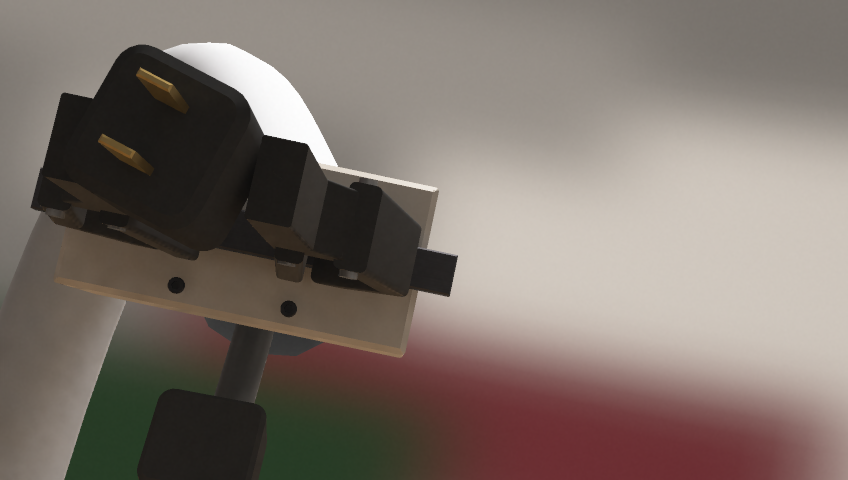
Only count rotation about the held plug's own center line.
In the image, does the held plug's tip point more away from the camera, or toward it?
Toward
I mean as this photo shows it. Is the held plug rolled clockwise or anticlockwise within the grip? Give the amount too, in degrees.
16° clockwise
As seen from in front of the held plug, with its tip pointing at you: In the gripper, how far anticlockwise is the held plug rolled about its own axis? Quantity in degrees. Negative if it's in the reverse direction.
-16
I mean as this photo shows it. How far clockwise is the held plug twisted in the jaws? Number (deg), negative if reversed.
16
